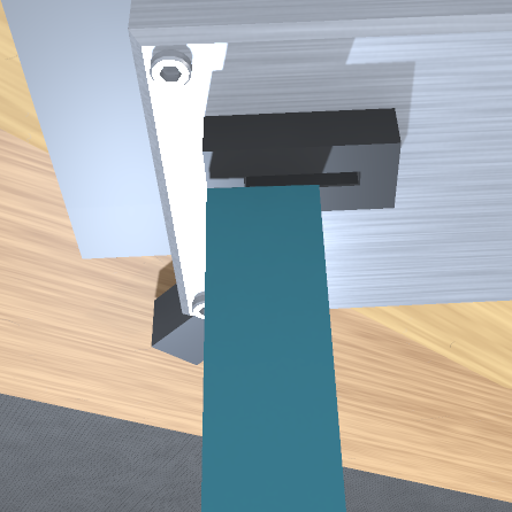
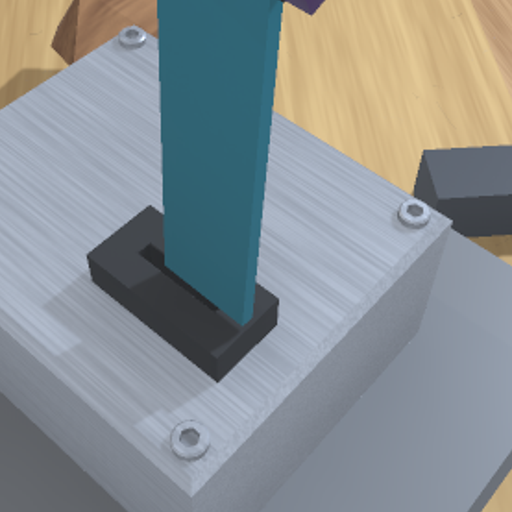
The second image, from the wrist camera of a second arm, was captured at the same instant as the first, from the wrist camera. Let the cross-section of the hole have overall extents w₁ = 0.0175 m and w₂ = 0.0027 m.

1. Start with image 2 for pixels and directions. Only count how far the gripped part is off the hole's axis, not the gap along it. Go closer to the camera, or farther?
Farther.
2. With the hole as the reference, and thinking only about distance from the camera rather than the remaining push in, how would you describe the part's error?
Closer to the camera than the target
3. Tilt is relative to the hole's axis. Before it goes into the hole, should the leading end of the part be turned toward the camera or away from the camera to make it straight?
away
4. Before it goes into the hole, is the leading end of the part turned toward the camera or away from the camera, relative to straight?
toward
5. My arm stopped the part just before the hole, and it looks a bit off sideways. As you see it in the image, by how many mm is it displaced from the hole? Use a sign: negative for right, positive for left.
-4.1 mm
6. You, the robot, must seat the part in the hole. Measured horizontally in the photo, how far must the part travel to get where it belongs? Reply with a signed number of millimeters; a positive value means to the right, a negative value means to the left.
-4.1 mm
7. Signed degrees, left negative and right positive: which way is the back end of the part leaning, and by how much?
+3°
